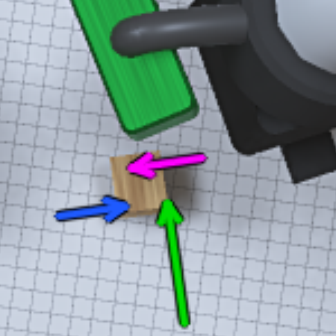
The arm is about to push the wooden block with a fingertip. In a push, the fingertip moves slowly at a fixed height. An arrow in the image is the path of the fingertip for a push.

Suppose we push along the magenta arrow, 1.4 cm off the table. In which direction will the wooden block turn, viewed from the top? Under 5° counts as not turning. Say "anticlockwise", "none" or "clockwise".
anticlockwise
